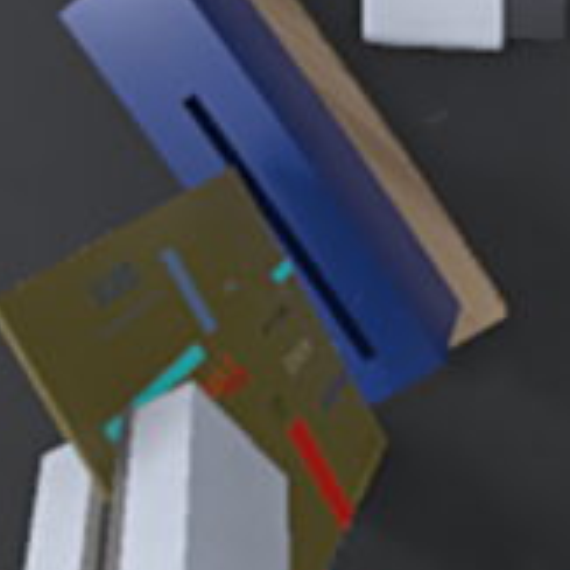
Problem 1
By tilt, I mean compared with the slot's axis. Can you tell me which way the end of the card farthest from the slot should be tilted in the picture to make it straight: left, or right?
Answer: Right

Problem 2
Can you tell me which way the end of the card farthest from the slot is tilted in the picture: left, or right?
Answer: Left

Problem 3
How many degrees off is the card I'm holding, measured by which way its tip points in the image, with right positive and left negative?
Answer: 2°

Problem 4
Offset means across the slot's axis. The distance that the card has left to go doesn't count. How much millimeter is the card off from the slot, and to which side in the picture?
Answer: 7.4 mm to the right

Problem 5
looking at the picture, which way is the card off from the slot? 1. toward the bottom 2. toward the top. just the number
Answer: 1

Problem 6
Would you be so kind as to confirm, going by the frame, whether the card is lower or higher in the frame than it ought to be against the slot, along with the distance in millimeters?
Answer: Lower, 10.8 mm

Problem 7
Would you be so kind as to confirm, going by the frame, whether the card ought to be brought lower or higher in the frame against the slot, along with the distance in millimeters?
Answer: Higher, 10.8 mm

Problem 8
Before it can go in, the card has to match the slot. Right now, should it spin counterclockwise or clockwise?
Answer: counterclockwise

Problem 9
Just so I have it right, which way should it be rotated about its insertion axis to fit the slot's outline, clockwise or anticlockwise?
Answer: Anticlockwise
